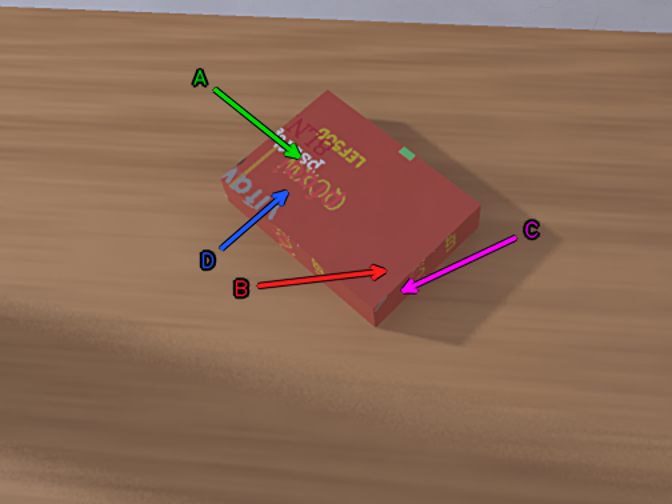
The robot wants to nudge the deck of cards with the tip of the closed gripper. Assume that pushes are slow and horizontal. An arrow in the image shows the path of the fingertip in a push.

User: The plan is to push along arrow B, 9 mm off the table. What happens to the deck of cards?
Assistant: It slides, and turns counterclockwise by about 25° (seen from above).
